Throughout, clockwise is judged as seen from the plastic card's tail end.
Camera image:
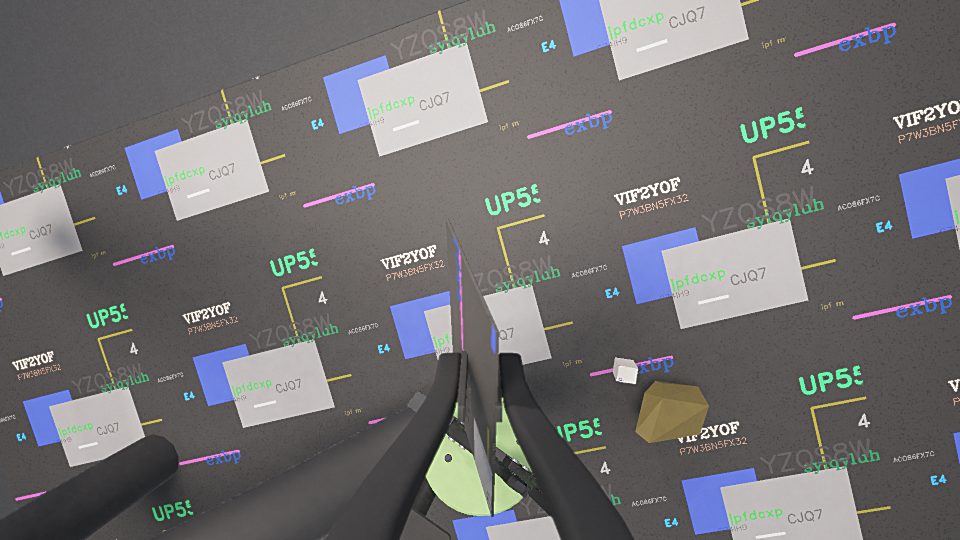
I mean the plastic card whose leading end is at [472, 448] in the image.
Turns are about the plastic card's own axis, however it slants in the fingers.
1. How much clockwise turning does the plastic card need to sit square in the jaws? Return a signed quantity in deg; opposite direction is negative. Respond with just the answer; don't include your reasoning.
+16

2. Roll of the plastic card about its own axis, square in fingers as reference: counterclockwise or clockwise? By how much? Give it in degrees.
Counterclockwise, 16°

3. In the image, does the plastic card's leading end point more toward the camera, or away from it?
Away
